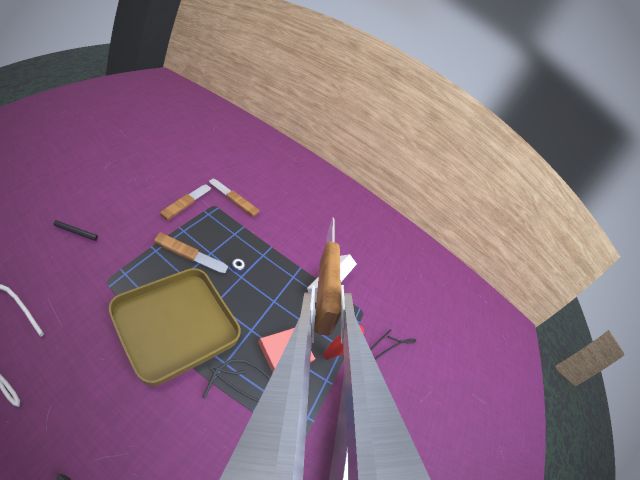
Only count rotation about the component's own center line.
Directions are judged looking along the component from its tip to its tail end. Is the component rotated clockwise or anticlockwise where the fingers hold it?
Anticlockwise
